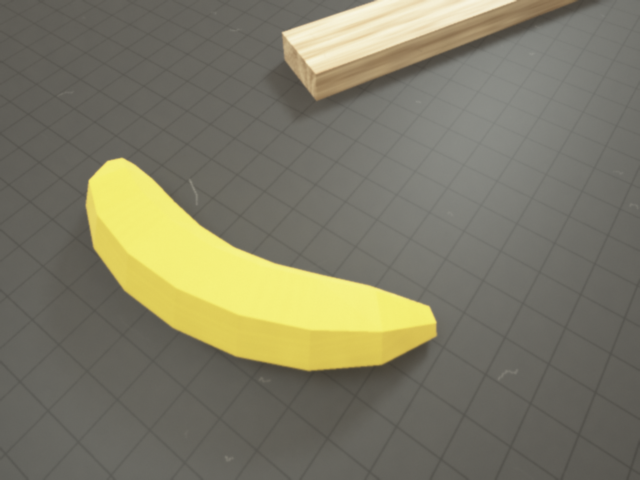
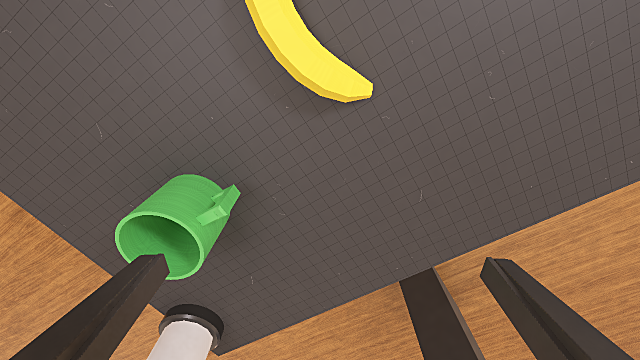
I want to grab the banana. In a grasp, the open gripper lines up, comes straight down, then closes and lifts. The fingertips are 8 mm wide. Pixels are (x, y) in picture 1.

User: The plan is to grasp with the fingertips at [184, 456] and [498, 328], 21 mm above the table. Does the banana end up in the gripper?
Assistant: No.
